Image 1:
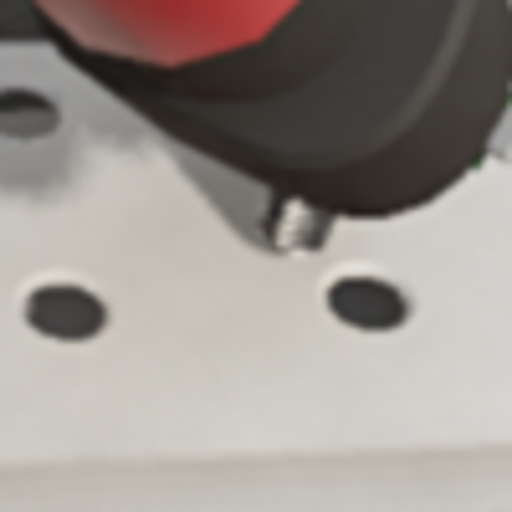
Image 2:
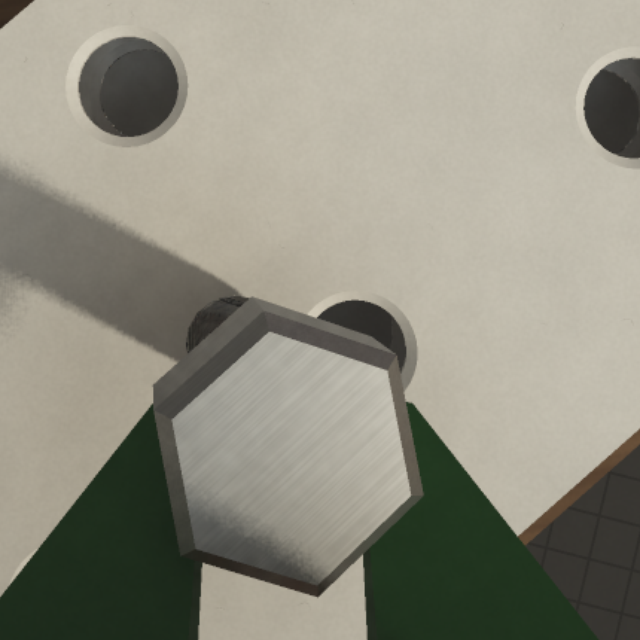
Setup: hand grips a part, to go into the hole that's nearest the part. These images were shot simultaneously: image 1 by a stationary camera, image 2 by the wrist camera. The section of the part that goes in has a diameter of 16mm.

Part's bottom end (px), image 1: (291, 230)
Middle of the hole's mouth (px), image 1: (367, 296)
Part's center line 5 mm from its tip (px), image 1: (298, 214)
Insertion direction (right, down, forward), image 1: [-0.12, 0.75, 0.66]
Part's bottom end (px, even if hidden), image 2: (234, 342)
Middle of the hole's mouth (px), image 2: (355, 352)
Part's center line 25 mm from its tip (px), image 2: (249, 373)
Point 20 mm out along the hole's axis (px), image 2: (365, 379)
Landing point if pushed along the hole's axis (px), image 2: (235, 337)
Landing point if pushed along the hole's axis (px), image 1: (287, 246)

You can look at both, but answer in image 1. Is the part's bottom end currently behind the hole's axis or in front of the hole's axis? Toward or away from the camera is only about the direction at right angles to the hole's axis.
Behind

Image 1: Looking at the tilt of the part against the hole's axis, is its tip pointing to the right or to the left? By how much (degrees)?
8° left

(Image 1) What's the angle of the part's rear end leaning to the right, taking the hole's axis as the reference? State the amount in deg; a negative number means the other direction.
8

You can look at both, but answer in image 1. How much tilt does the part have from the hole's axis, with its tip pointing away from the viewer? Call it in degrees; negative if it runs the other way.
2
